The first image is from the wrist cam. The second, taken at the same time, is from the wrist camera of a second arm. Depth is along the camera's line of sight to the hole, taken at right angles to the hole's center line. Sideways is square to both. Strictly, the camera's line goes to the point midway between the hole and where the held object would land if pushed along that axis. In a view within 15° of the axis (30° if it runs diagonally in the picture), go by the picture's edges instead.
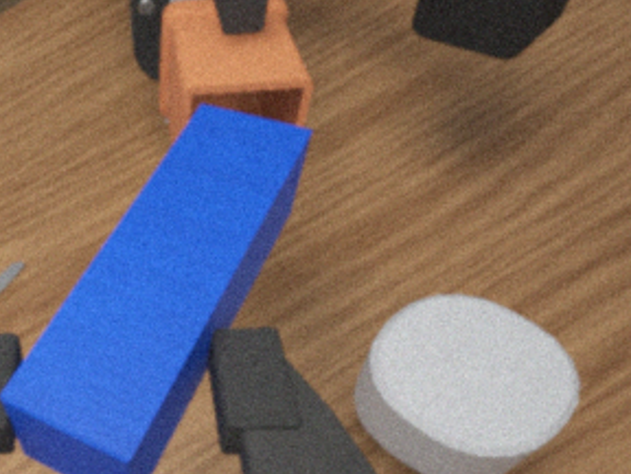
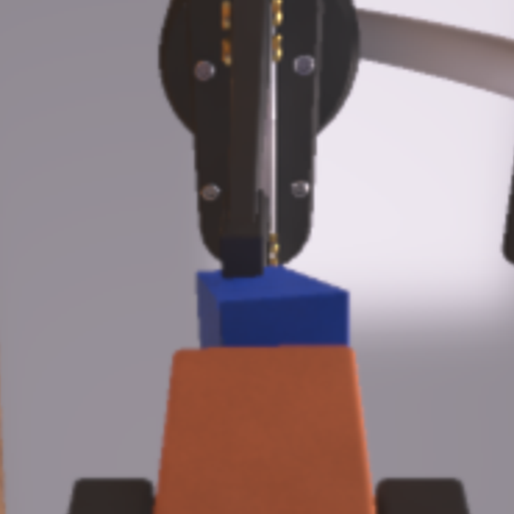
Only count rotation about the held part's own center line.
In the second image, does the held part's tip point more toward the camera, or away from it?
toward
